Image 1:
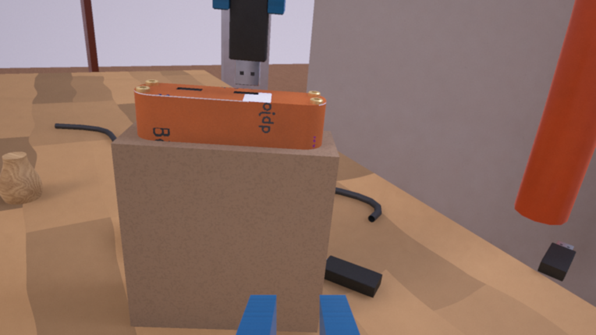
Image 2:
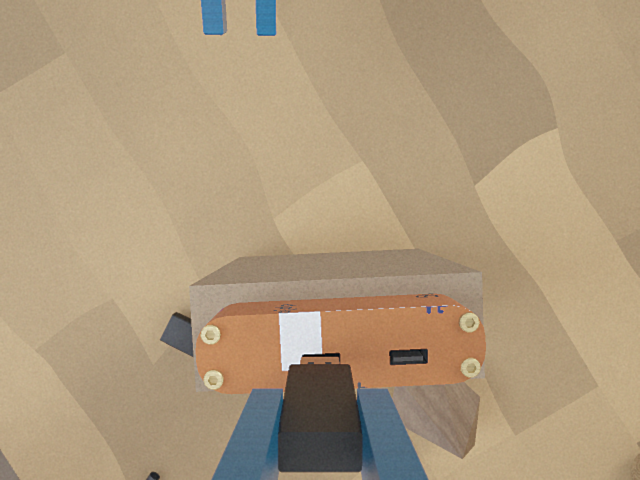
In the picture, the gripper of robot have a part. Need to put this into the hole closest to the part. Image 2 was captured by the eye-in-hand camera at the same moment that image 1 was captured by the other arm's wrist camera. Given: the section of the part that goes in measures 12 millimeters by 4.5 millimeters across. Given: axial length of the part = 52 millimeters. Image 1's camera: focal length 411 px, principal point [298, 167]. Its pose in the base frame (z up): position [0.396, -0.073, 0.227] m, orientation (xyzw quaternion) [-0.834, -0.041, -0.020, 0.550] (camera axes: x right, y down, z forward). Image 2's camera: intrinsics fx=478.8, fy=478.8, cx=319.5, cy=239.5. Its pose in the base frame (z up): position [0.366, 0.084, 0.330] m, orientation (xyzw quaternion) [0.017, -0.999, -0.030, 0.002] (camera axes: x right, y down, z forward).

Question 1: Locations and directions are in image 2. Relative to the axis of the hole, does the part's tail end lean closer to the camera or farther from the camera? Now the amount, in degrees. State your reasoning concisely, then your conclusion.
If it were straight, the part would be seen about 18° from end-on
It's seen about 20° from end-on
Its tail end leans 20 - 18 = 2° farther from the camera, so its leading end points closer to the camera
So: 2 degrees farther
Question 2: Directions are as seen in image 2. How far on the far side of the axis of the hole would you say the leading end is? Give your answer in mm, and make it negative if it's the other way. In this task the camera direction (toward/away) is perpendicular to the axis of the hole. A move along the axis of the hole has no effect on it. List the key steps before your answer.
Image 2: leading end at [319, 363], hole at [321, 361]
Image 1: leading end at [247, 84], hole at [246, 92]
Let g be the gap along the axis, d the offset away from image 2's camera, and s the offset to the right in image 2
s ≈ -0.5 mm
In image 2 it looks 0.8 mm out along the axis: 0.3 g + 0.95 d + 0.01 s = 0.8
In image 1 it looks 4.3 mm out along the axis: 0.97 g + 0.23 d + 0.03 s = 4.3
Solving: g = 4.6 mm, d = -0.6 mm
So: -0.6
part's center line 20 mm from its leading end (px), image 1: [248, 42]
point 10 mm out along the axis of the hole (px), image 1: [246, 73]
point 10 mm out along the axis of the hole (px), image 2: [321, 371]
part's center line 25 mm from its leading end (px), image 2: [319, 397]
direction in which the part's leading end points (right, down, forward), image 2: [0.00, -0.10, 1.00]
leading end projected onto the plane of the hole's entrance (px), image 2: [319, 359]
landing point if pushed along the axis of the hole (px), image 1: [247, 93]
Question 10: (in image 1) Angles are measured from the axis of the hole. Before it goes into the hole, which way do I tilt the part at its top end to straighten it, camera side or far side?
Camera side
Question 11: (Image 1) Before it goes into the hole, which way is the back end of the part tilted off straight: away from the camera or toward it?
The back end is tilted 2° away from the camera.
